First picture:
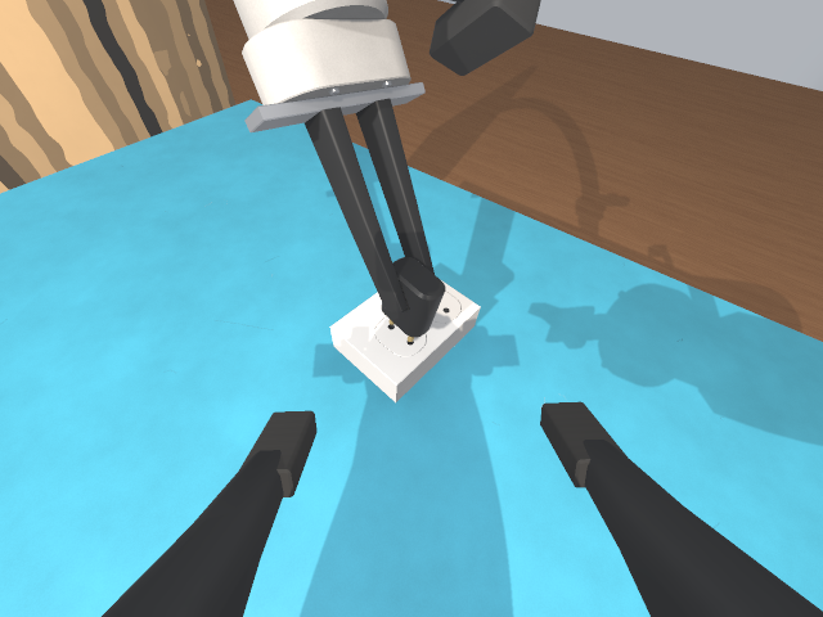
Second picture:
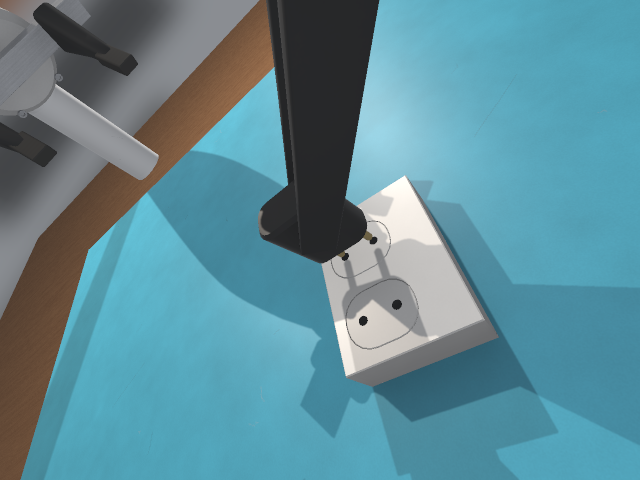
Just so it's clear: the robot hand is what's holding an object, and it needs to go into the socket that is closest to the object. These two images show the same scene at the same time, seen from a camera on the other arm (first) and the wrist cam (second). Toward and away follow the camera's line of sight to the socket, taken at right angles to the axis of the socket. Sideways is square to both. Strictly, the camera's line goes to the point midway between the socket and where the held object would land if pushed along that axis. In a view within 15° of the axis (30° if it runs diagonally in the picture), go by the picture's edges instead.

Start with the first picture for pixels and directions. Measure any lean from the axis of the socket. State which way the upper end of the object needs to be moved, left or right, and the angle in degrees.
Left, 9 degrees
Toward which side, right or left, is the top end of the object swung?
right
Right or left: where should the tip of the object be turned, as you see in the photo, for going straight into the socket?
right
